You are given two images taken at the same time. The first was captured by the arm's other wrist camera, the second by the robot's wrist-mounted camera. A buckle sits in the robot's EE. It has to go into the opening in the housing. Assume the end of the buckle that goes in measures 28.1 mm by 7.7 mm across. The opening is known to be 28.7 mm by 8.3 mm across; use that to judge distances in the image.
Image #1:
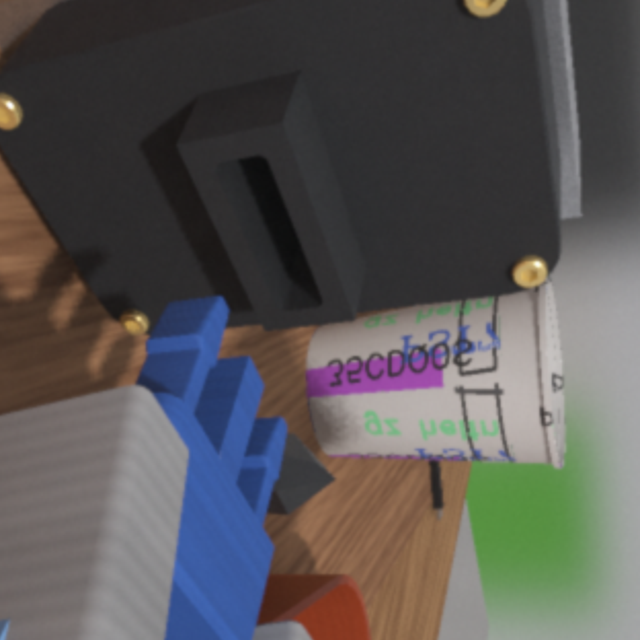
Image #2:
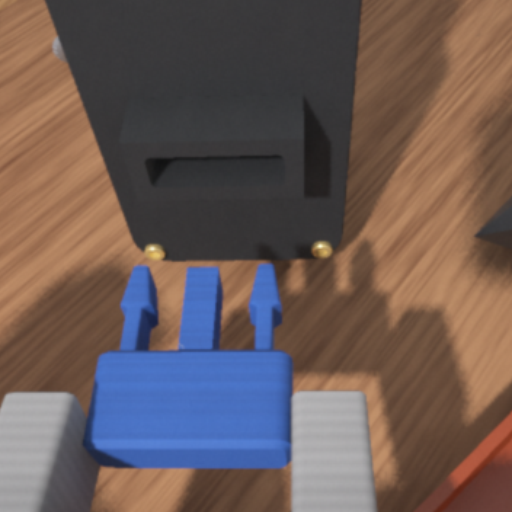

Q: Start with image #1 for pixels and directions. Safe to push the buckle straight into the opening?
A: Yes. It's lined up and straight, so push it straight in.

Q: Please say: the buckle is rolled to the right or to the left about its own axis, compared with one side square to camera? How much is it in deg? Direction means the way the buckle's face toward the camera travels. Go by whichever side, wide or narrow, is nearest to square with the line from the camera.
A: 34 deg left
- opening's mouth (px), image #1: (272, 239)
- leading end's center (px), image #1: (231, 370)
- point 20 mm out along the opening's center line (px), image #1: (243, 331)
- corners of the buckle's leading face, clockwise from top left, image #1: (166, 302), (221, 295), (288, 429), (239, 432)
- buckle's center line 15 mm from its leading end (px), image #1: (202, 458)
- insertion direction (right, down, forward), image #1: [0.18, -0.78, 0.60]
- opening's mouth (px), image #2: (216, 172)
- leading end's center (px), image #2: (206, 277)
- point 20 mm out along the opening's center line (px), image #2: (209, 246)
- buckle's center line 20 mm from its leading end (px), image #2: (197, 374)
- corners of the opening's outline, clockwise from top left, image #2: (143, 158), (284, 155), (285, 185), (151, 187)
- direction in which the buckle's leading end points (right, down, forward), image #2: [0.02, -0.86, 0.51]
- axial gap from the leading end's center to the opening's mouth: 27.5 mm
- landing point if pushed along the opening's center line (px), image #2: (215, 171)
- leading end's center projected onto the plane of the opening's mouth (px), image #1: (272, 239)
